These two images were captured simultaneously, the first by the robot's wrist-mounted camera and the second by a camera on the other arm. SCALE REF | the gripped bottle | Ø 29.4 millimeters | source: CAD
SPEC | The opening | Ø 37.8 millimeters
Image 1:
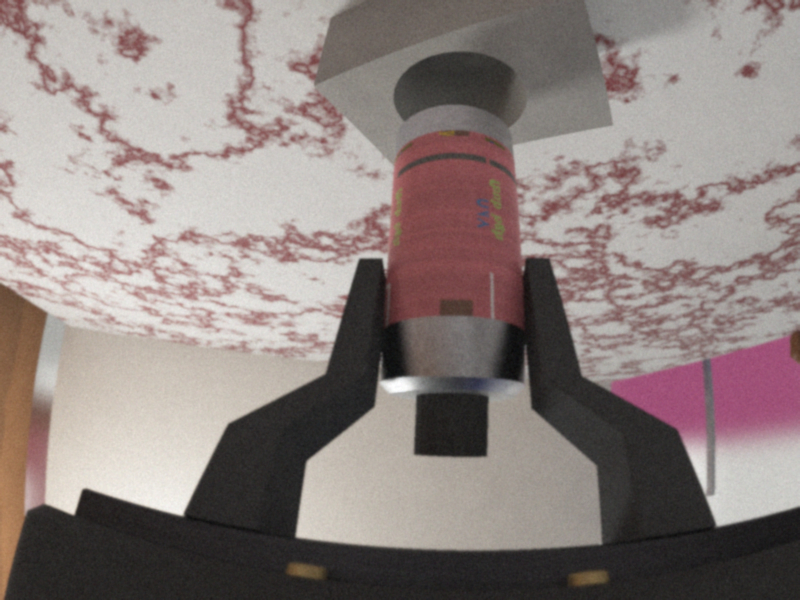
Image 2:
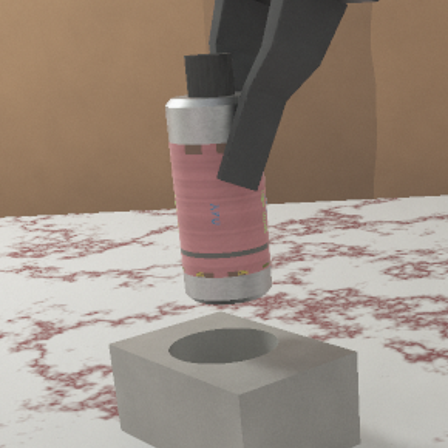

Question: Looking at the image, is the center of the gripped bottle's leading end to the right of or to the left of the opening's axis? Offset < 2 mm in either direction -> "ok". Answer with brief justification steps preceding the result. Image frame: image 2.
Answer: Leading end at x=229, y=294, opening at x=223, y=345
Gap along the axis ≈ 17.0 mm
Pushed straight in, it lands at x=233, y=341
Its miss has a component of 10.0 px right
Scale that way ≈ 2.91 px/mm
Offset = 10.0 / 2.91 = 3.4 mm
Answer: right

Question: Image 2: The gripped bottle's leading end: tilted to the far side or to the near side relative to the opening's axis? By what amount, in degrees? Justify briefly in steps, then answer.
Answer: If it were straight, the gripped bottle would be seen about 75° from end-on
It's seen about 75° from end-on
Its back end leans 75 - 75 = 0°
Answer: 0 degrees

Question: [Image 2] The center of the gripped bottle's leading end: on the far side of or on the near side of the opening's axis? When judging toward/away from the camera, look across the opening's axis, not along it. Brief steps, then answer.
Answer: Image 2: leading end at x=229, y=294, opening at x=223, y=345
Image 1: leading end at x=454, y=137, opening at x=460, y=101
Let g be the gap along the axis, d the offset away from image 2's camera, and s the offset to the right in image 2
s ≈ 3.4 mm
In image 2 it looks 17.0 mm out along the axis: 0.95 g + 0.32 d = 17.0
In image 1 it looks -1.9 mm across the axis (right is positive): -0.97 d + 0.25 s = -1.9
Solving: g = 16.9 mm, d = 2.8 mm
Answer: far side
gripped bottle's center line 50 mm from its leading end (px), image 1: x=453, y=330
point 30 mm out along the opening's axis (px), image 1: x=462, y=188
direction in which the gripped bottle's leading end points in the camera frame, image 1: [0.05, -0.95, 0.31]
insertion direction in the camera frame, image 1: [0.05, -0.95, 0.31]
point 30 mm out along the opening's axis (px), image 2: x=215, y=258
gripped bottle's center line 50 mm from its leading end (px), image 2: x=215, y=141
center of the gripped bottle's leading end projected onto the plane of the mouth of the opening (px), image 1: x=453, y=91

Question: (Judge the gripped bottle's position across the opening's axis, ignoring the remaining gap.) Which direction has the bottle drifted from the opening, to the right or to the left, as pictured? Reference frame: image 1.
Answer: It has drifted to the left.

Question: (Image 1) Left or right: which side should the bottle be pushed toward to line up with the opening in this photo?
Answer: right
